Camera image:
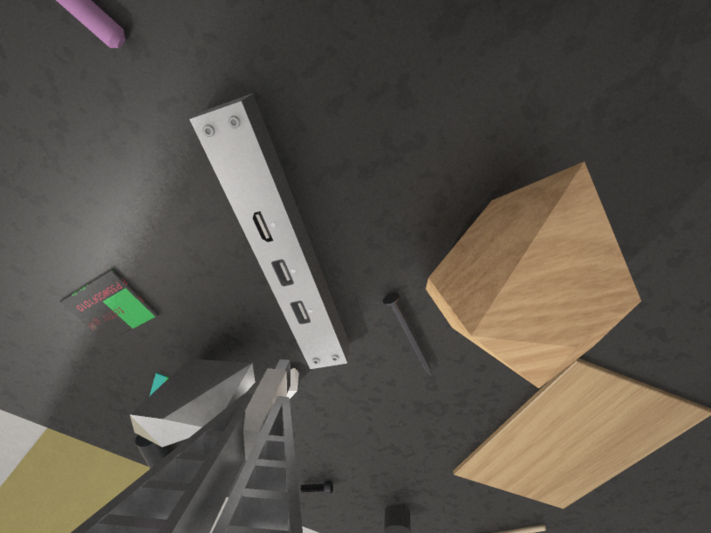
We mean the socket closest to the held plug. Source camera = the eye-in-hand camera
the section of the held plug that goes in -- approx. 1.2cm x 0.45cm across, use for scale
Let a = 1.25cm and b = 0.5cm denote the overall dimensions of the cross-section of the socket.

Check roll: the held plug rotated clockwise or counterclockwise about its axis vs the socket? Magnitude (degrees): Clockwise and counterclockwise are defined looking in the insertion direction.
Clockwise, 18°
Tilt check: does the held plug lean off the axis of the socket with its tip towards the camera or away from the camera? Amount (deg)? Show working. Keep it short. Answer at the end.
If it were straight, the held plug would be seen about 48° from end-on
It's seen about 35° from end-on
Its back end leans 48 - 35 = 13° towards the camera, so its tip points away from the camera
Answer: Away, 13°
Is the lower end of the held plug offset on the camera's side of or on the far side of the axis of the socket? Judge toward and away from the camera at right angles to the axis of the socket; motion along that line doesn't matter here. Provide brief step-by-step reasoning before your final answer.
Tip at (285, 372), socket at (300, 312)
Gap along the axis ≈ 44.0 mm
Pushed straight in, it lands at (303, 307)
Its miss has a component of 5.9 px towards the camera
Scale that way ≈ 1.6 px/mm
Offset = 5.9 / 1.6 = 3.7 mm
Answer: Camera's side
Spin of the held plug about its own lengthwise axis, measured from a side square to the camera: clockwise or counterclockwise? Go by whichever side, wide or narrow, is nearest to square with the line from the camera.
Counterclockwise
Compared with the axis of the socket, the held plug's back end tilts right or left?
Left
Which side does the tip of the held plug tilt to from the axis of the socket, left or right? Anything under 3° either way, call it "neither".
Right
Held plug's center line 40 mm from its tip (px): (255, 440)
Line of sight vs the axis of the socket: 39°
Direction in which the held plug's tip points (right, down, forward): [0.11, -0.40, 0.91]
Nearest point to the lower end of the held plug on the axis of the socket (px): (282, 378)
